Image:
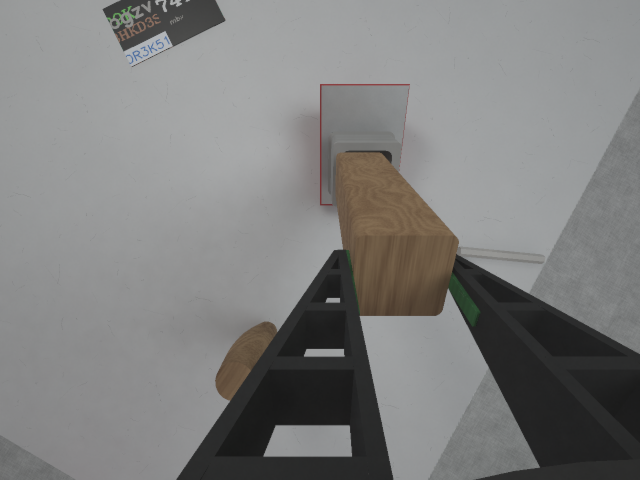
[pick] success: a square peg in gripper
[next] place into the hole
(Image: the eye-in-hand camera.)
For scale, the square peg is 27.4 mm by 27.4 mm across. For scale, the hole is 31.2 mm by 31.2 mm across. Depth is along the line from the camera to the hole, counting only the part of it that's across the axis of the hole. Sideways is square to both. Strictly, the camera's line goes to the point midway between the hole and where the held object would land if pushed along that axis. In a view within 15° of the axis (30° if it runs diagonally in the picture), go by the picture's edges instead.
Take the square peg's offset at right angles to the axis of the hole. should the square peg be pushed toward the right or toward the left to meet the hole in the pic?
toward the right
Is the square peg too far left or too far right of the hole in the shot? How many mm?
Left, 4 mm
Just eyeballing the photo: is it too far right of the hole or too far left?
It's too far left.
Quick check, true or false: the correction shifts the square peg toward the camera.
False
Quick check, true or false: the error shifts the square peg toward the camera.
True
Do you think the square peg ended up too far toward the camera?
Yes
